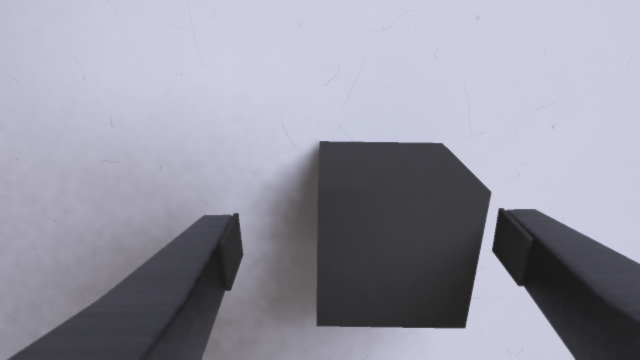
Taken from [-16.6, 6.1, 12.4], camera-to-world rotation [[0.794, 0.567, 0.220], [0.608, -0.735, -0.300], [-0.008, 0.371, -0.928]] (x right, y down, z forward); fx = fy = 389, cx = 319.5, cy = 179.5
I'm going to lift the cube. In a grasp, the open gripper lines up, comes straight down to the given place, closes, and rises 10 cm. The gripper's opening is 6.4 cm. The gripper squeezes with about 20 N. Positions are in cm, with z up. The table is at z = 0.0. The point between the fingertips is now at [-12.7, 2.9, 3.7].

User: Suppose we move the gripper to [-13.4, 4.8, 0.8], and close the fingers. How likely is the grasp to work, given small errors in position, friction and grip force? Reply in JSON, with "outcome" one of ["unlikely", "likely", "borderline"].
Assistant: {"outcome": "borderline"}
